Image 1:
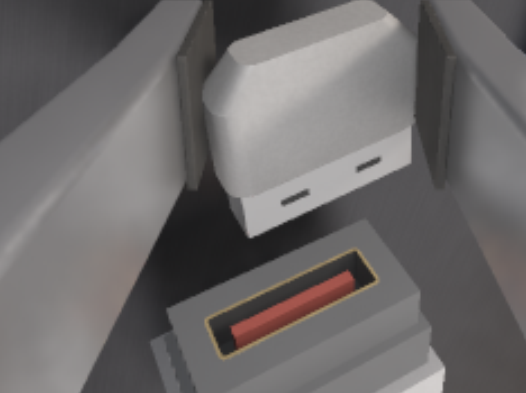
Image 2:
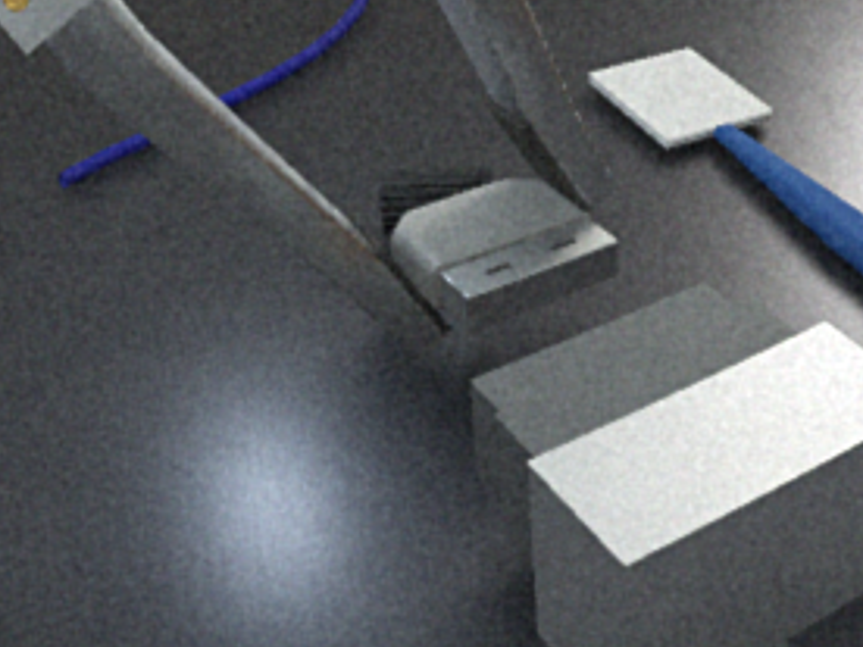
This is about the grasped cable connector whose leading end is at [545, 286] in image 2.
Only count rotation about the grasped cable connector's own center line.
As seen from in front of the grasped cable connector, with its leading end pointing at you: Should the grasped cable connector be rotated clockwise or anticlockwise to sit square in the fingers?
anticlockwise
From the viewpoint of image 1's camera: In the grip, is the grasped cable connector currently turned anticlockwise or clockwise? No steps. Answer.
anticlockwise
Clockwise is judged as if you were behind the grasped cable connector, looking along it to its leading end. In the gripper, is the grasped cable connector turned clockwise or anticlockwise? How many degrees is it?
29 degrees anticlockwise
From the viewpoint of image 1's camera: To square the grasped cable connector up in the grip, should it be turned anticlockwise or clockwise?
clockwise
